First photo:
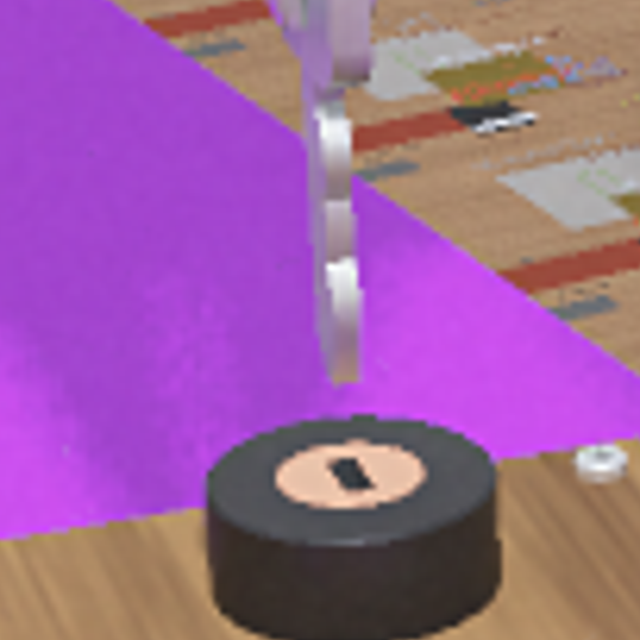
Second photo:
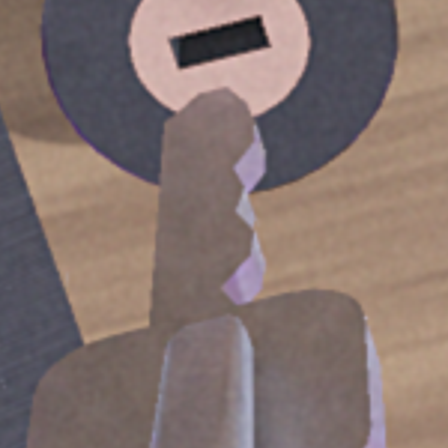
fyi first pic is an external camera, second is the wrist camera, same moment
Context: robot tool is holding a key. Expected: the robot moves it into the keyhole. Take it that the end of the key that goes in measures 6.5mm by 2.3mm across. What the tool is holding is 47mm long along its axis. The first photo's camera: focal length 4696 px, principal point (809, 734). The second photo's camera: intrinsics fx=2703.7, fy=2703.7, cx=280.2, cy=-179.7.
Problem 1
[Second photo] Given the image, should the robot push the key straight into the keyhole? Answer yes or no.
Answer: Yes. It's lined up and straight, so guide it straight in.
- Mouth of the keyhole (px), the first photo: (350, 475)
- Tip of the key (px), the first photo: (343, 378)
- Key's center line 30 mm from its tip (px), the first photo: (322, 41)
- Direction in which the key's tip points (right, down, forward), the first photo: [0.01, 0.88, 0.48]
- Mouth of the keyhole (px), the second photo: (219, 42)
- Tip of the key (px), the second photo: (217, 104)
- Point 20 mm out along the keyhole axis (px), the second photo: (213, 185)
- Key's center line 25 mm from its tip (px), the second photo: (209, 307)
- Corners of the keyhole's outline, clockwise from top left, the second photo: (167, 37), (261, 13), (271, 46), (178, 70)
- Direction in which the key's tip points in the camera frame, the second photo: [0.00, -0.38, 0.93]
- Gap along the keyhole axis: 9.0 mm
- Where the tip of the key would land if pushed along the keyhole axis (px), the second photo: (219, 43)
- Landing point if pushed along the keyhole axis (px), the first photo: (349, 475)
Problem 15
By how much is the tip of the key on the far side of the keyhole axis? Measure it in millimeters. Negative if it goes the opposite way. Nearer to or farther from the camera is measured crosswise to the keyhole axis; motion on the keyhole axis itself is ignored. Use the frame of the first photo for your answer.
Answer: 0.0
